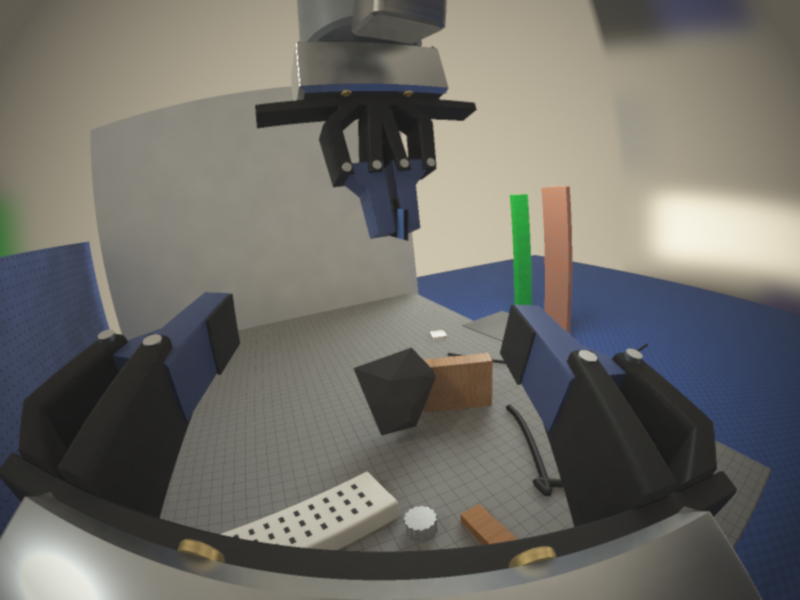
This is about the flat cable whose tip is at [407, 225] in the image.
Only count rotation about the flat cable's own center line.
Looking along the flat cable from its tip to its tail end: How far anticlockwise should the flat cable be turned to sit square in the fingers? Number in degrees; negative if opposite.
4
